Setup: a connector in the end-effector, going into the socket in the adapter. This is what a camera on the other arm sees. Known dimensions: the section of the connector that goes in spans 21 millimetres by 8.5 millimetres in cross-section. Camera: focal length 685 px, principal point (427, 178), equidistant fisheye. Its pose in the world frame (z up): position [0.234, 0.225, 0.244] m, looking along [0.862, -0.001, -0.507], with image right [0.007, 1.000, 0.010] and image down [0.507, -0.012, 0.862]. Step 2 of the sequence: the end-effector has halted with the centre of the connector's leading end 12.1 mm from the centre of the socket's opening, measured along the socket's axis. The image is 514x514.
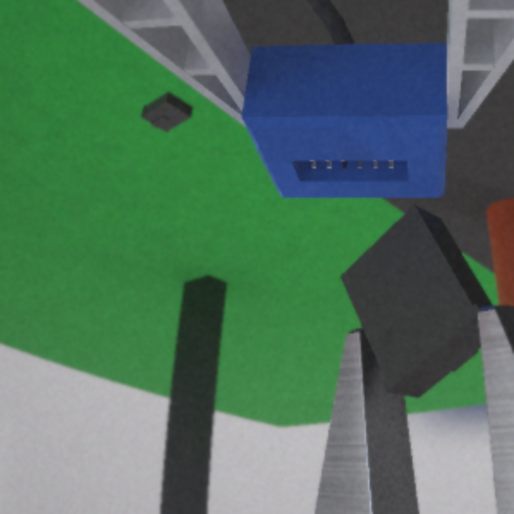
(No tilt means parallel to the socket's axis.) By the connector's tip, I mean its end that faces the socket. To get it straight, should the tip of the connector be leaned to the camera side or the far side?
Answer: Lean it 23° to the camera side.
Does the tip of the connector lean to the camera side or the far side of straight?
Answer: It leans to the far side, by 23°.
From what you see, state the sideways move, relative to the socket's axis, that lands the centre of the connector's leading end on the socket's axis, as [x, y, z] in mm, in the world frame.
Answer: [-8.4, -7.2, 0.8]
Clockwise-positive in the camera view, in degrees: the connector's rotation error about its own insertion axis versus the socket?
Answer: -36°
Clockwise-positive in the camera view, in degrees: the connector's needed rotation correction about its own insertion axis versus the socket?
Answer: 36°
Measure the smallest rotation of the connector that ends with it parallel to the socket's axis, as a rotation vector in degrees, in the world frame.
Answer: [24, 20, -2]
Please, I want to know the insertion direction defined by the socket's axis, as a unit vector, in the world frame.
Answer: [-0.10, 0.01, -0.99]
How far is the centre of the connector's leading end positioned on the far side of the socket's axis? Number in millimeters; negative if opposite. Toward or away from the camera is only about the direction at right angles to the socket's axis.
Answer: 8
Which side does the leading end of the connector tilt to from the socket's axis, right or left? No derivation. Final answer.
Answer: Left
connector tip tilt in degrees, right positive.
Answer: -21
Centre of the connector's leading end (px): (390, 246)
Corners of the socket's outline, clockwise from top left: (291, 161), (407, 160), (408, 181), (299, 181)
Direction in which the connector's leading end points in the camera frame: [-0.39, -0.64, 0.65]
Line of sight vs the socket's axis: 65°
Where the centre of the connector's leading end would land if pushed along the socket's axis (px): (391, 189)
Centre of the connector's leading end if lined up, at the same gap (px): (348, 231)
